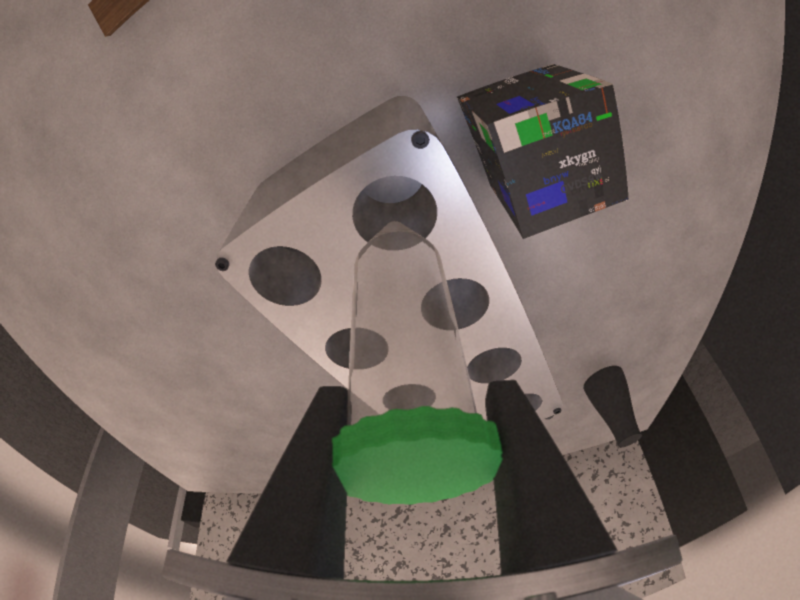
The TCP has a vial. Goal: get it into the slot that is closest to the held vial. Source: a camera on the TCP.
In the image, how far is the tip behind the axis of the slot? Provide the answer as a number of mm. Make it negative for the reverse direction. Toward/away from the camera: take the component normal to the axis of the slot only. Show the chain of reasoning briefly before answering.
Tip at (394, 229), slot at (395, 215)
Gap along the axis ≈ 0.2 mm
Pushed straight in, it lands at (394, 229)
Its miss has a component of 13.9 px away from the viewer
Scale that way ≈ 2.27 px/mm
Offset = 13.9 / 2.27 = 6.1 mm
Answer: 6.1
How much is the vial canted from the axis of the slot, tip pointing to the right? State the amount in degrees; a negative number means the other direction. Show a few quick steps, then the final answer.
Tip at (394, 229)
50 mm back along its center line: (403, 320)
If it were straight, that would be at (403, 320)
The difference has a component of 0.0 px to the right
At about 3.57 px/mm, that's 0.0 / 3.57 = 0.0 mm
Its tail end leans asin(0.0 / 50) = 0° that way
Answer: 0
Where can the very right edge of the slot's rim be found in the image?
(437, 211)
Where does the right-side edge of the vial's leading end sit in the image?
(403, 228)
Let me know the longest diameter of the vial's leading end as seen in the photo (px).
19 px
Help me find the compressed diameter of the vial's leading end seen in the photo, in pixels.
16 px
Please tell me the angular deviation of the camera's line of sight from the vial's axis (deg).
30°
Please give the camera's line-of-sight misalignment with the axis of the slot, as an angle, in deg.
28°
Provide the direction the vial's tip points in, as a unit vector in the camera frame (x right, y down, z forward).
[-0.06, -0.66, 0.75]
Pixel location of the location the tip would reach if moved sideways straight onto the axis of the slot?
(395, 215)
